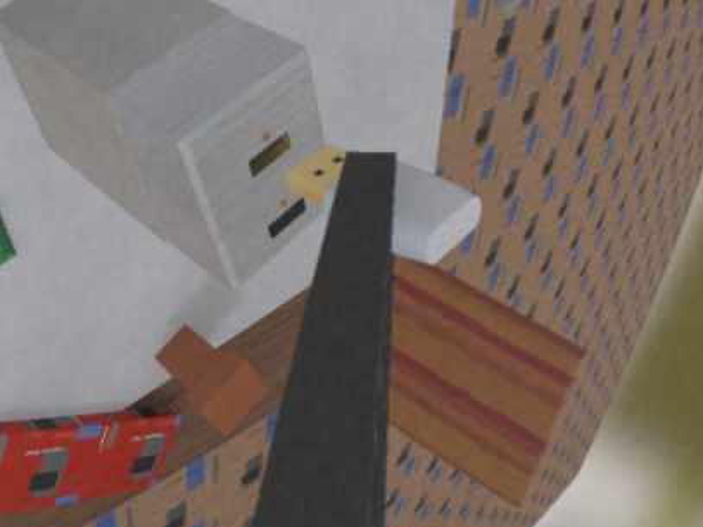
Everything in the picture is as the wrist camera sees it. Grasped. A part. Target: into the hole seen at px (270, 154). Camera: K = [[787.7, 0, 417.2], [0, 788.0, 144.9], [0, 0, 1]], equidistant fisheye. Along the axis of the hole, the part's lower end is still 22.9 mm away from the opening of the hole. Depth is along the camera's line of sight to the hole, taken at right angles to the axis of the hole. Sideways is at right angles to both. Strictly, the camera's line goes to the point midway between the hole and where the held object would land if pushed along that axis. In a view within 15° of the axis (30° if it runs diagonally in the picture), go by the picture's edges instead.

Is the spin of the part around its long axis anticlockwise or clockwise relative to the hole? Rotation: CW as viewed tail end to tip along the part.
Clockwise
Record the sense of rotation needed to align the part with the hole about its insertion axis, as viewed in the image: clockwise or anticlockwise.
anticlockwise
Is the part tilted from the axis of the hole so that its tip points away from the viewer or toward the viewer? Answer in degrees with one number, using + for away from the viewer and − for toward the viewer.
5
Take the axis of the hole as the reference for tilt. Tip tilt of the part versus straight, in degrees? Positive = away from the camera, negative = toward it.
+5°
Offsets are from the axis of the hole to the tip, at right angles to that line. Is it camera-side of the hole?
Yes.
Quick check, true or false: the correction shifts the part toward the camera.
False
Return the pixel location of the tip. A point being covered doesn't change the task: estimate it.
(309, 167)
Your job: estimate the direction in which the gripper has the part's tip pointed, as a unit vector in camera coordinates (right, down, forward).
[-0.78, -0.29, 0.55]
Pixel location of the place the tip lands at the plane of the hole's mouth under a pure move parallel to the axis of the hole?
(233, 123)
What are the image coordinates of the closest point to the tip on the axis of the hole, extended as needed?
(343, 196)
